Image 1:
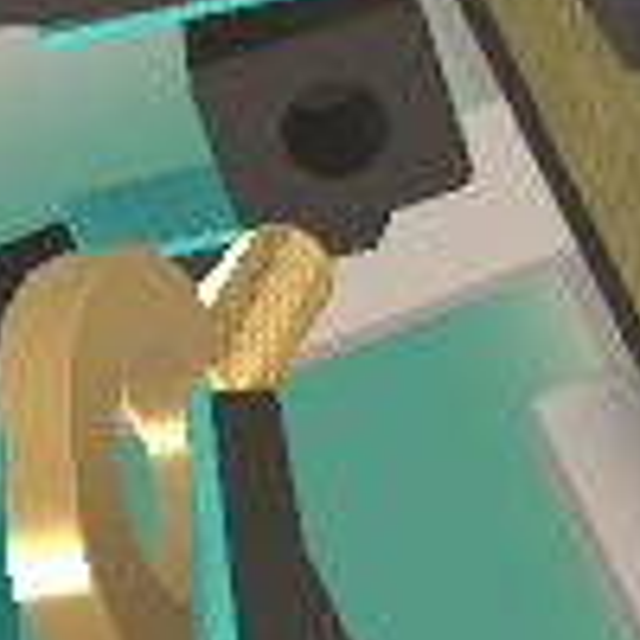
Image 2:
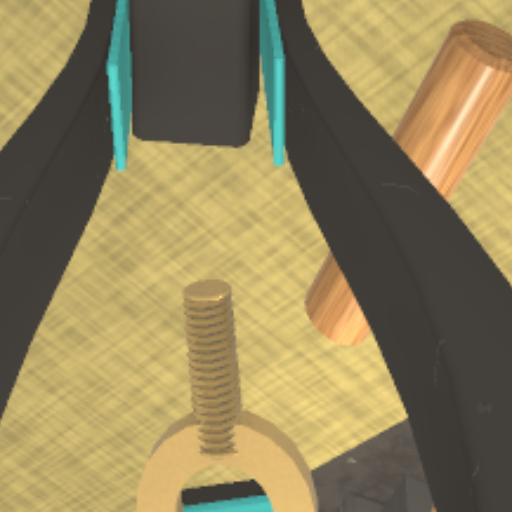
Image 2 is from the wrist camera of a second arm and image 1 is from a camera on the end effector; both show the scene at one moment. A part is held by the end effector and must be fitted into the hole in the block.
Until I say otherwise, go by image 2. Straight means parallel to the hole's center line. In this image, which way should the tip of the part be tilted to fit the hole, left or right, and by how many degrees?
Right, 5 degrees

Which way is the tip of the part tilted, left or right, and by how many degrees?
Left, 5 degrees

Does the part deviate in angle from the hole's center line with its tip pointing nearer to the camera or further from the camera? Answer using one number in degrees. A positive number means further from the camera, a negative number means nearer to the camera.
19

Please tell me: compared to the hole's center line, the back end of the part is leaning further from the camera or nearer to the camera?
Nearer

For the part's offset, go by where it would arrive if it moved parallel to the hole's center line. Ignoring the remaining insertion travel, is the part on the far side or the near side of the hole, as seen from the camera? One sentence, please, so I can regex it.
It is on the near side.

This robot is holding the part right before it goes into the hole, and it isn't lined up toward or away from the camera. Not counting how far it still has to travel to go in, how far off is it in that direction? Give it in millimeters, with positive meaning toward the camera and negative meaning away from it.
+6.7 mm

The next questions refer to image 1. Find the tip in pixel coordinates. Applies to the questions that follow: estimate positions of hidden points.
[282, 272]

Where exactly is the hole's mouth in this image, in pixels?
[336, 129]

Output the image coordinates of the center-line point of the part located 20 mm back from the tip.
[200, 389]

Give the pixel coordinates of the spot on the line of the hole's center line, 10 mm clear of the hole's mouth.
[349, 176]

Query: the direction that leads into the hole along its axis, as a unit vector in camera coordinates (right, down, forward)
[-0.05, -0.36, 0.93]

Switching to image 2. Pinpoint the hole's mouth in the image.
[200, 111]

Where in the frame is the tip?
[206, 288]

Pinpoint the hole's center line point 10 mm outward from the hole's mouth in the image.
[200, 168]

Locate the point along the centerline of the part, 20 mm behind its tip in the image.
[218, 421]

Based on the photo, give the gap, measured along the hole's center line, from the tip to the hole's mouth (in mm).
27.1 mm

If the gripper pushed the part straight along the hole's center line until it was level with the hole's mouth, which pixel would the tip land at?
[205, 133]

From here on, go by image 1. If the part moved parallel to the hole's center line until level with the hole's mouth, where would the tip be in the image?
[254, 134]
